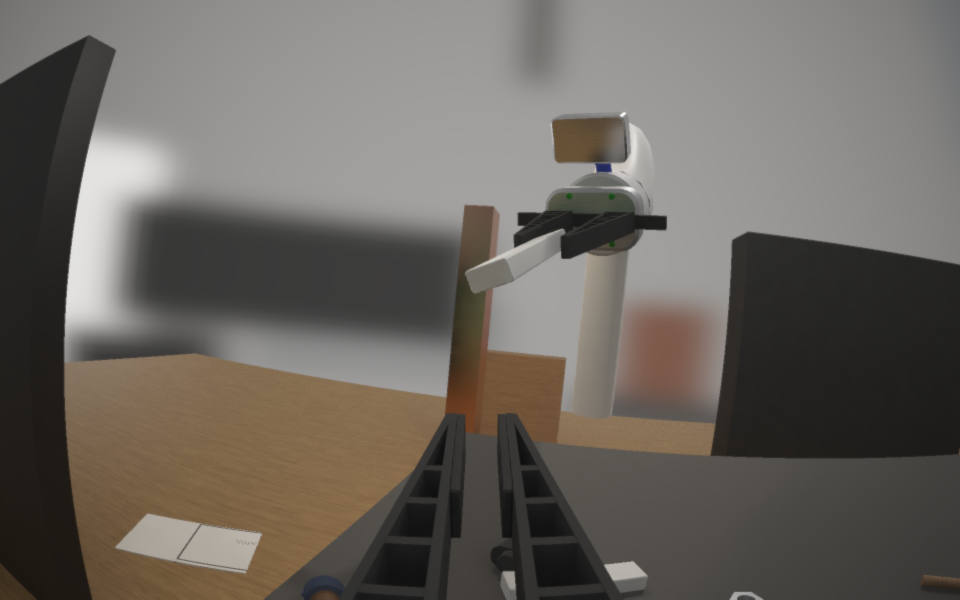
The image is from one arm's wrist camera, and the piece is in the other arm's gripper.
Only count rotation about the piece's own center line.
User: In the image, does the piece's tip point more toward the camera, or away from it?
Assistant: Toward

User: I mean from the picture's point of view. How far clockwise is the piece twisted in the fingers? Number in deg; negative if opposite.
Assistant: -20
